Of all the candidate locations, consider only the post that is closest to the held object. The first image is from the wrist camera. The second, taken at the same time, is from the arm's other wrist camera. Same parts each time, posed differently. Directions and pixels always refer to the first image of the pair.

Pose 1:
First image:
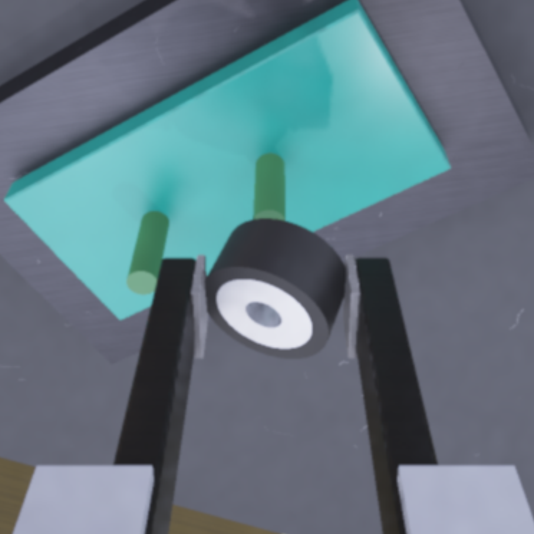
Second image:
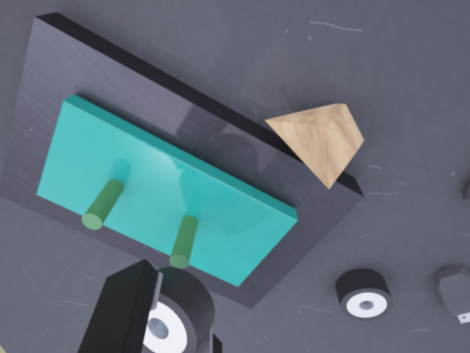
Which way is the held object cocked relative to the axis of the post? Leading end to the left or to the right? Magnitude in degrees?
20° right
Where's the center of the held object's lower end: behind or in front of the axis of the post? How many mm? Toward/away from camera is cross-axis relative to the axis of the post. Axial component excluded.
1.9 mm in front
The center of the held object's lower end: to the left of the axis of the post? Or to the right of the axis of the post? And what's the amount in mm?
4.7 mm right

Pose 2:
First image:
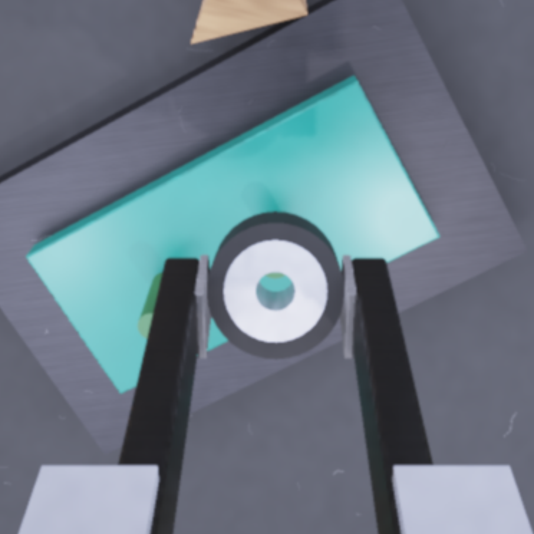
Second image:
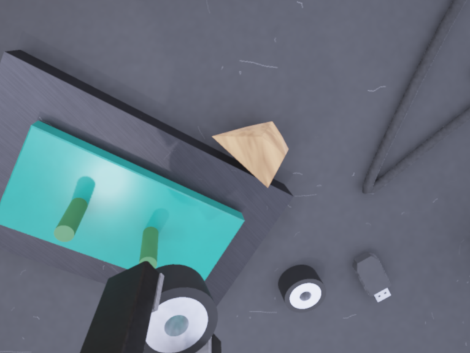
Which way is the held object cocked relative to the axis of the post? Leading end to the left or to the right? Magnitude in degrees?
0°
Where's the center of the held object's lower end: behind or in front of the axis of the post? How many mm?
12.2 mm in front
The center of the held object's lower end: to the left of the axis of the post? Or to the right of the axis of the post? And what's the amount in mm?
0.2 mm right

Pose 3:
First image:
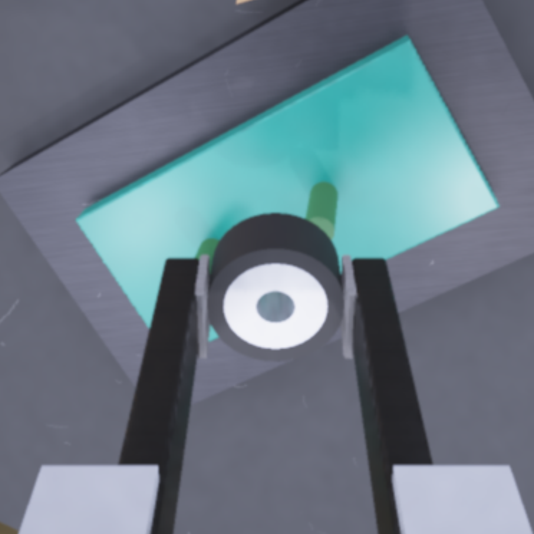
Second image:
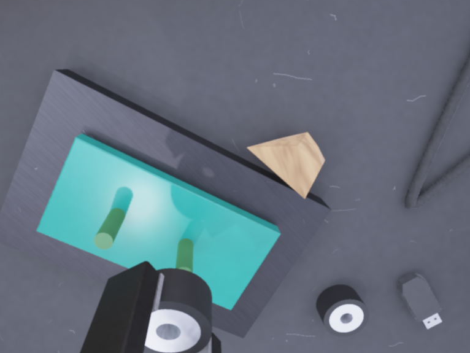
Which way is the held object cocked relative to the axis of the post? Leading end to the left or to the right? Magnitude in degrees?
8° left
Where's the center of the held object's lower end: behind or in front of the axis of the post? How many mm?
0.9 mm in front
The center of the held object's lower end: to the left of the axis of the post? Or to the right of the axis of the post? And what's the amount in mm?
9.5 mm left

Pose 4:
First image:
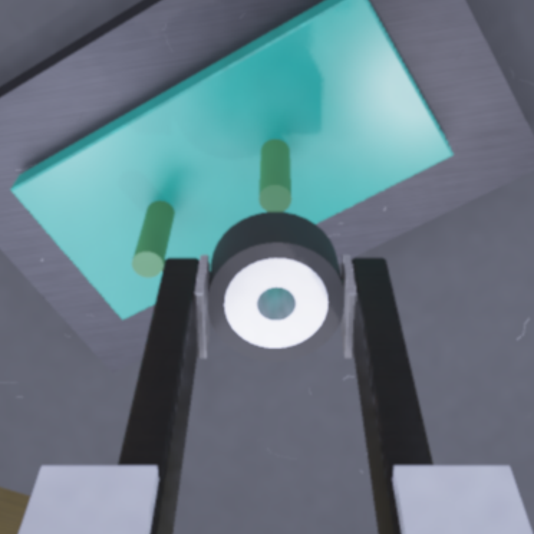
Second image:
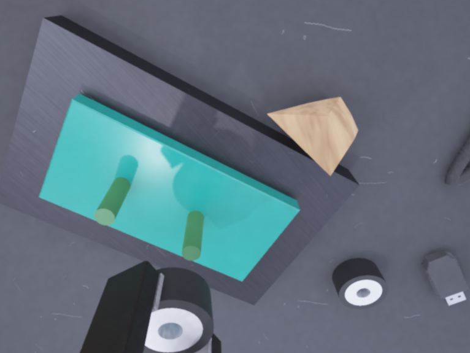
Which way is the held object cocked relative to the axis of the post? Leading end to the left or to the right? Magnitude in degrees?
2° left
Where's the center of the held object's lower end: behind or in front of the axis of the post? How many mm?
7.0 mm behind
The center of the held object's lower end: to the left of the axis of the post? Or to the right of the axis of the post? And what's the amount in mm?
0.2 mm left

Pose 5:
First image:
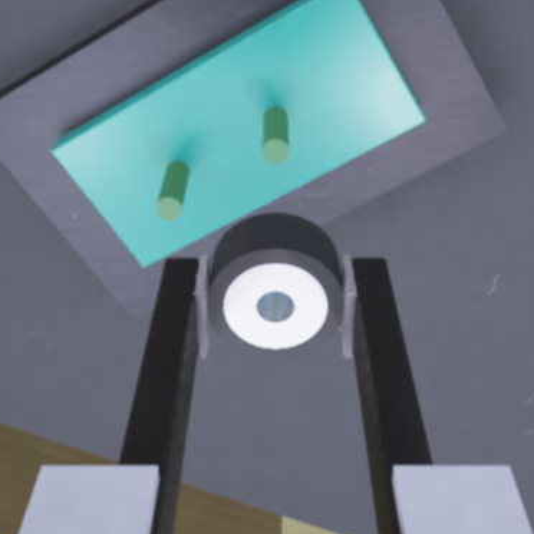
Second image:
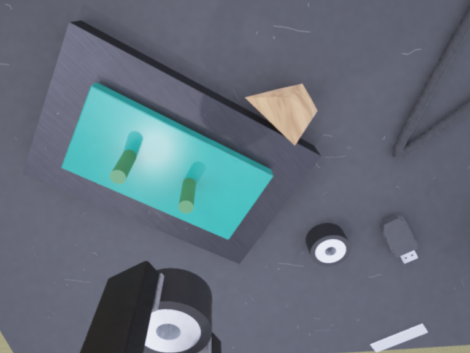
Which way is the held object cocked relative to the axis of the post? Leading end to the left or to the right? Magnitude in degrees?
0°
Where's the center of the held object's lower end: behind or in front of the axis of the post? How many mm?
0.0 mm
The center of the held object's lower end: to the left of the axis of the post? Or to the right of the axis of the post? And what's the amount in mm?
0.0 mm

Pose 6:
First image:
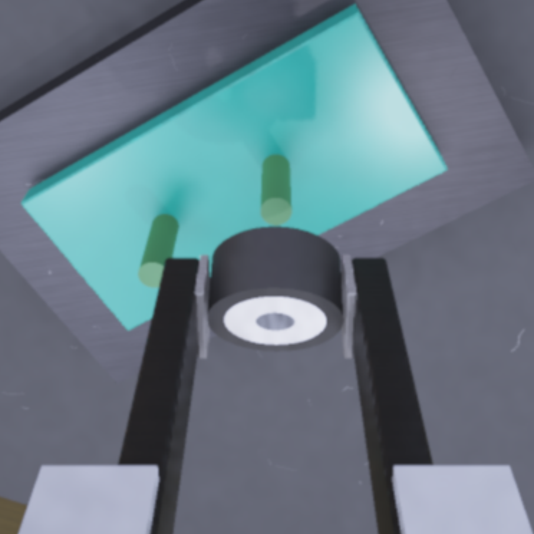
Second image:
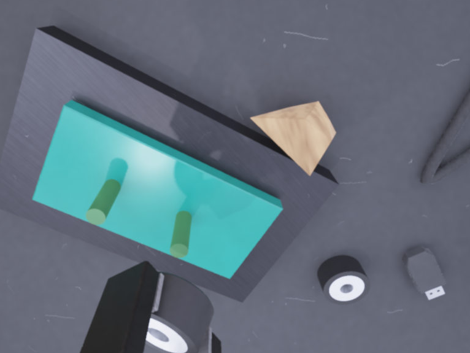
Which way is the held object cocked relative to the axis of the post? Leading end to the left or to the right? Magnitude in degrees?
1° right
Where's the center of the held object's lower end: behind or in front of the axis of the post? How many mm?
3.1 mm in front
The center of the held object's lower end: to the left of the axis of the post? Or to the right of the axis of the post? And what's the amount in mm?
0.0 mm
